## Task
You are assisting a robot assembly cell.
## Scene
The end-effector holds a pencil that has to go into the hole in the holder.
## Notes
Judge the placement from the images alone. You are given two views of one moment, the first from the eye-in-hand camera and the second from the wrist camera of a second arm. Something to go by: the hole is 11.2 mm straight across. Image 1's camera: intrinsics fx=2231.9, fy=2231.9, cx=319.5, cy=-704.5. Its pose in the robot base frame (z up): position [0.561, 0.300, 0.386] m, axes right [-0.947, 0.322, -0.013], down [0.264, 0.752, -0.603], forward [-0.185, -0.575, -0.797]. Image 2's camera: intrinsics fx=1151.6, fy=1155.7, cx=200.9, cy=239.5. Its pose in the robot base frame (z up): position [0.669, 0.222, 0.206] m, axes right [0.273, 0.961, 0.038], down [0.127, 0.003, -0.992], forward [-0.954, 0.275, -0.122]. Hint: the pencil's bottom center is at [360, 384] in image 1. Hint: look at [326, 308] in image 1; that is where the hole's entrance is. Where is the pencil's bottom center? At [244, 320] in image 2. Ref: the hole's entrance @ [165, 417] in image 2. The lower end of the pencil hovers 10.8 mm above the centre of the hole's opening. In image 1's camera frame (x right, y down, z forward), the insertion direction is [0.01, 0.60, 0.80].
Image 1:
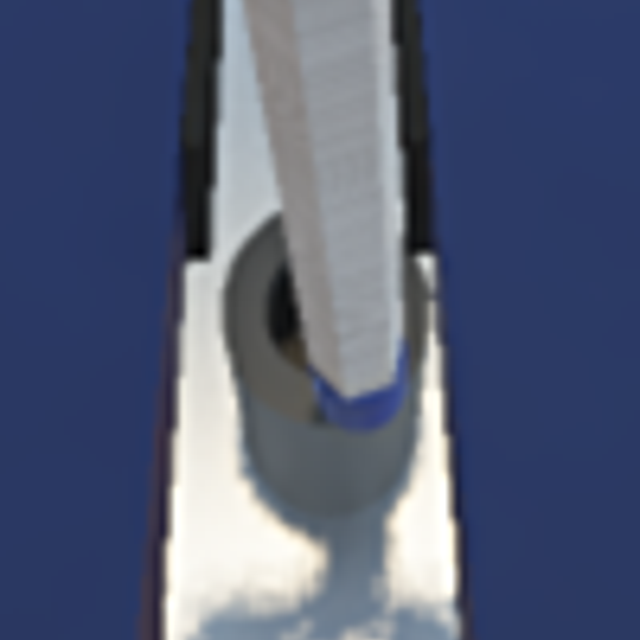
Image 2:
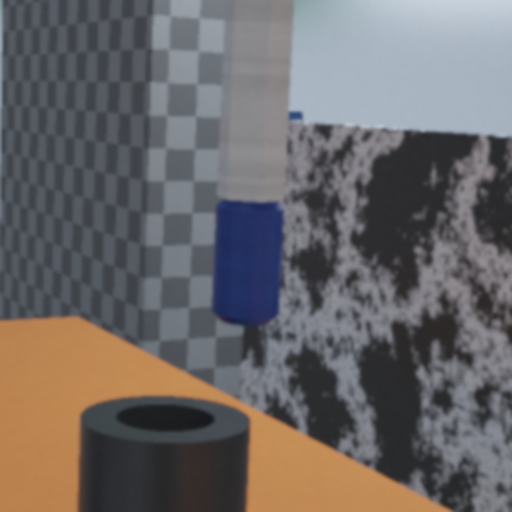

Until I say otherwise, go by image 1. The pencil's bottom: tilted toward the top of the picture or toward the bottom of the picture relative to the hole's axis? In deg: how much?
0 deg
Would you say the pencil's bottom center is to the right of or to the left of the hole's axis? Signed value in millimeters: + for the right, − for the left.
3.0
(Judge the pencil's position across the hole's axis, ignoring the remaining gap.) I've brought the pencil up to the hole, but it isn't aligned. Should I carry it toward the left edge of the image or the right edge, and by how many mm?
The left edge, 3.0 mm
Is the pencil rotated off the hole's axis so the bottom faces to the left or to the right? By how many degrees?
1 deg right
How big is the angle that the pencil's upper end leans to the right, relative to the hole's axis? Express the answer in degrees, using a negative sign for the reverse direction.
-1
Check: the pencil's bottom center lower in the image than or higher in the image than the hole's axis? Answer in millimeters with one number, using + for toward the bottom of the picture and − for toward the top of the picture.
8.4
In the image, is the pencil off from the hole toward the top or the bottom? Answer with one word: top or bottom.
bottom
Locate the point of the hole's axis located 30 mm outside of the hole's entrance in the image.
[322, 217]
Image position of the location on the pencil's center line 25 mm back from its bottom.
[353, 314]
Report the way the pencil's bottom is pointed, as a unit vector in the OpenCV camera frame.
[0.04, 0.60, 0.80]
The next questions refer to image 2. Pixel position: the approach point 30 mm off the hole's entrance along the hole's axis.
[174, 147]
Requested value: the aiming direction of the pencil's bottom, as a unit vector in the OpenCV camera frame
[-0.04, 0.99, 0.15]
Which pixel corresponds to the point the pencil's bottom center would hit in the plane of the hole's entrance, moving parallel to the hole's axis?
[240, 413]
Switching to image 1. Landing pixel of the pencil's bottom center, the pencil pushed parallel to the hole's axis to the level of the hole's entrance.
[360, 411]
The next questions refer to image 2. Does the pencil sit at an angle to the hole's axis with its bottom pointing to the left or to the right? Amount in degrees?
0 deg
